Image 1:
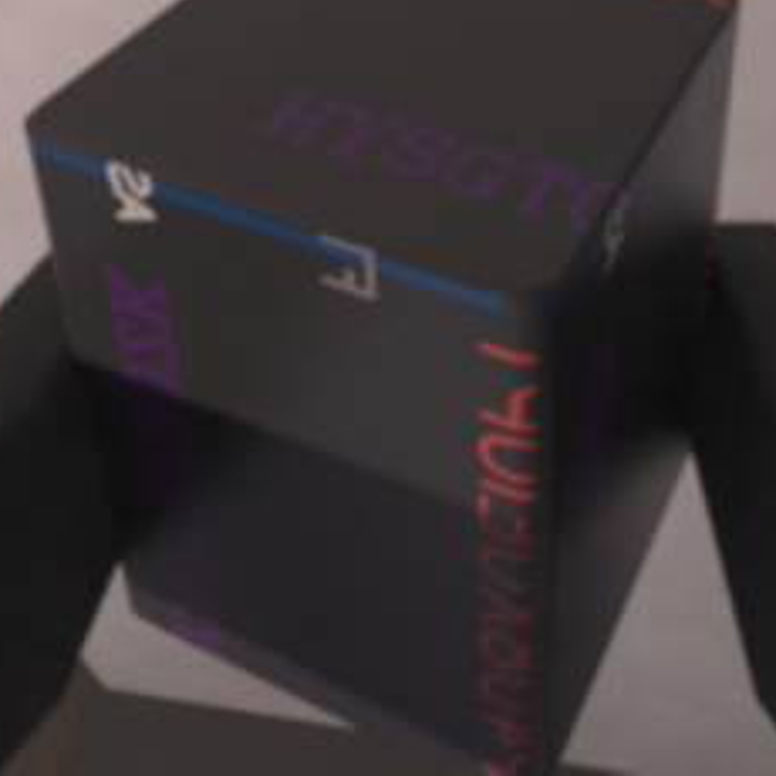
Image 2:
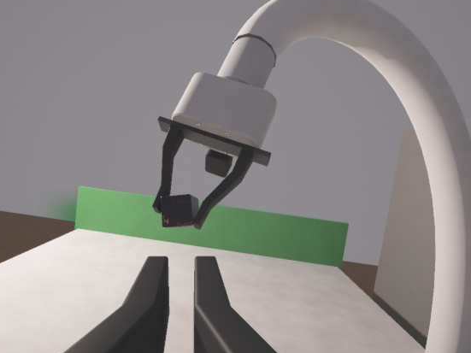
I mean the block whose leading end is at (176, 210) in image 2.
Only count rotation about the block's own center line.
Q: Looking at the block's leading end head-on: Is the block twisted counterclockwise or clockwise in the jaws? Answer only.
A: counterclockwise
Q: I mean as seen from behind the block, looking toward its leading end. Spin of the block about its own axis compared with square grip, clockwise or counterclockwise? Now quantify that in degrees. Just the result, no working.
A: 25.7° clockwise
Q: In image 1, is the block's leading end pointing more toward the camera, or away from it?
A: away
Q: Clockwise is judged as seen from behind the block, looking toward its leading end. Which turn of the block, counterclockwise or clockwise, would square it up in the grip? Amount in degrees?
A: 25.7° counterclockwise
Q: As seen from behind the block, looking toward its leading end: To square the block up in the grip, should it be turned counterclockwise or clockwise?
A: counterclockwise
